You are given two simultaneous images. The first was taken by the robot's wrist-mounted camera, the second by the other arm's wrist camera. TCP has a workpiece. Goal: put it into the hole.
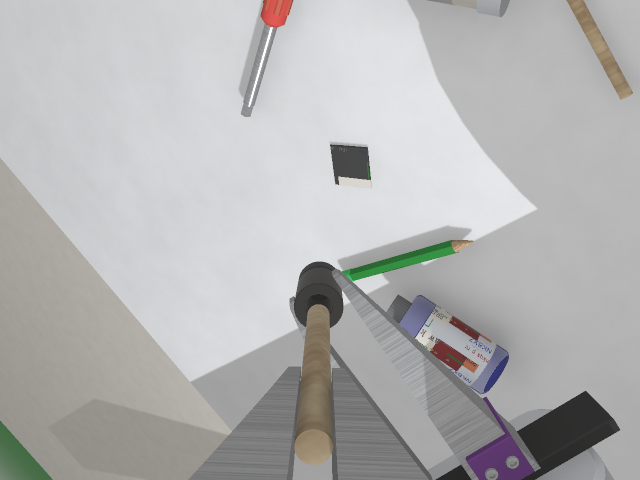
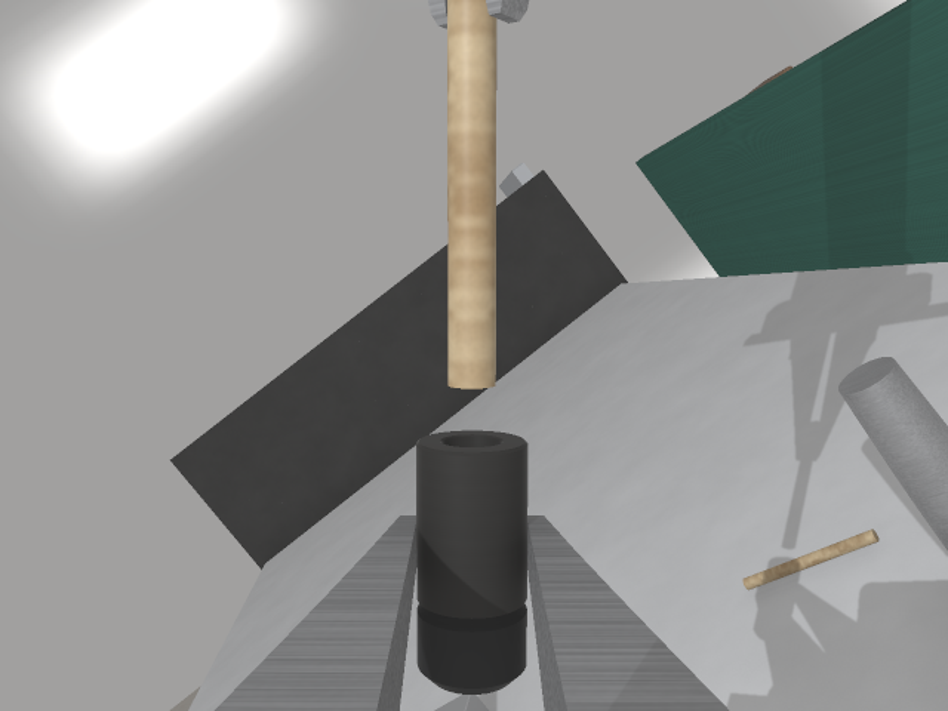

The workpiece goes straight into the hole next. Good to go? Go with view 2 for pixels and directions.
Yes. It's lined up and straight, so slide it straight in.
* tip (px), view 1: (318, 314)
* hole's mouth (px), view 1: (318, 307)
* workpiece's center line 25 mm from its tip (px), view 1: (317, 346)
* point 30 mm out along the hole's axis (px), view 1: (317, 342)
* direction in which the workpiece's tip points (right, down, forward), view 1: [0.01, -0.16, 0.99]
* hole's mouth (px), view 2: (471, 440)
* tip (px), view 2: (471, 385)
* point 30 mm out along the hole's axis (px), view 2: (471, 213)
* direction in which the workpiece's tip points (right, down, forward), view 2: [0.00, 1.00, 0.09]
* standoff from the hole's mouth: 7.4 mm
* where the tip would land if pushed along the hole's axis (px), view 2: (471, 440)
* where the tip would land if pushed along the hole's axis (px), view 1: (318, 307)
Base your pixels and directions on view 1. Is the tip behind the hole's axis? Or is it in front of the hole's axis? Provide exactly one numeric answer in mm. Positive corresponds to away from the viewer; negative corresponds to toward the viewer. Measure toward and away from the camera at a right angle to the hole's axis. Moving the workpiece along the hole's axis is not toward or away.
0.0
